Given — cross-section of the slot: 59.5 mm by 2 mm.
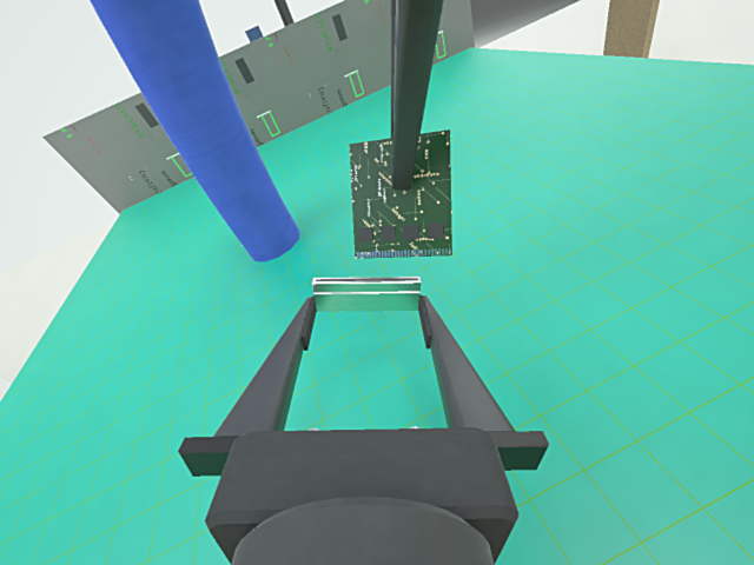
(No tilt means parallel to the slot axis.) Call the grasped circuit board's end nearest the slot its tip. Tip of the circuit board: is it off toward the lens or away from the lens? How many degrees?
Toward the lens, 33°

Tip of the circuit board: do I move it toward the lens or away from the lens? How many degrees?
Away from the lens, 33°

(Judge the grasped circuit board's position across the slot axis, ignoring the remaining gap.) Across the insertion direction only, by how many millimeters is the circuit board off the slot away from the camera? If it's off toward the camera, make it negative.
+13.1 mm

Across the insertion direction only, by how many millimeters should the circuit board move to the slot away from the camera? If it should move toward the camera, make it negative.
-13.1 mm

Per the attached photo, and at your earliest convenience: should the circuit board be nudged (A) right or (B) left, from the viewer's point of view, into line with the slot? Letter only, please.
B

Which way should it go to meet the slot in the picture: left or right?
Left

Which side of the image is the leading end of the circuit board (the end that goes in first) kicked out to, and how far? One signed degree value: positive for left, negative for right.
-3°

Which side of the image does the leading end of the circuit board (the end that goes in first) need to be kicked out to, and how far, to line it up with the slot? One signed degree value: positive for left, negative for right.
3°

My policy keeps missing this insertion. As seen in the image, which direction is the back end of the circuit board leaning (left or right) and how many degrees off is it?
Left, 3 degrees
